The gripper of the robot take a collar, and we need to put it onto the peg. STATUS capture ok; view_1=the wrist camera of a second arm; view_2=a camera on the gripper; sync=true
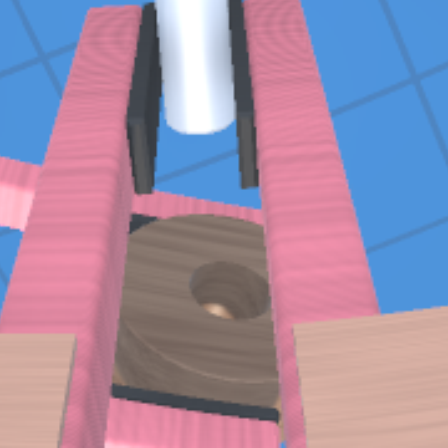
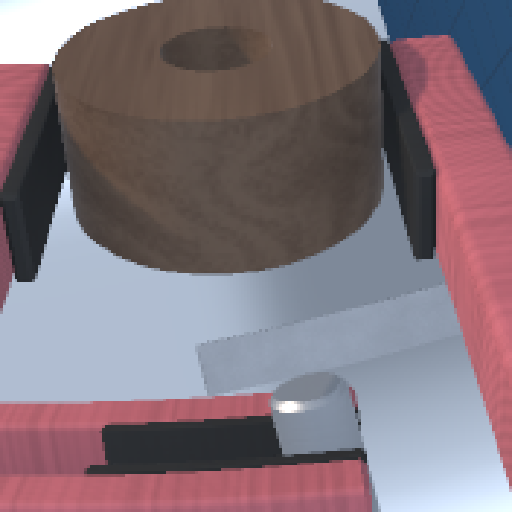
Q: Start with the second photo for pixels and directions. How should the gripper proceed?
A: Swing the collar's tail end 8.3 degrees to the left and 17.7 degrees away from the viewer, pivoting on its leading end. Shift the collar 2.9 mm to the right and 2.7 mm toward the viewer. Then guide it straight on.

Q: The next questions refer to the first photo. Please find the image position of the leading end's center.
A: [231, 289]

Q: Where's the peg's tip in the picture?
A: [201, 123]

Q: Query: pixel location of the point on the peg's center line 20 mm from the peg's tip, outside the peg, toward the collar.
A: [211, 249]

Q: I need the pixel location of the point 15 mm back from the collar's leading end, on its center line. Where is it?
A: [207, 357]

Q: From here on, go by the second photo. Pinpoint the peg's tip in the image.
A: [306, 387]

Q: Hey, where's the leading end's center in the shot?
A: [228, 188]

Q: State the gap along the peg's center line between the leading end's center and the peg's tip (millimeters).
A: 25.1 mm

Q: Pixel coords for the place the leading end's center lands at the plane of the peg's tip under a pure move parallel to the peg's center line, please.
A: [280, 385]

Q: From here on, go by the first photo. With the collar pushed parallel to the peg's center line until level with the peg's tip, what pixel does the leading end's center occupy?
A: [219, 131]
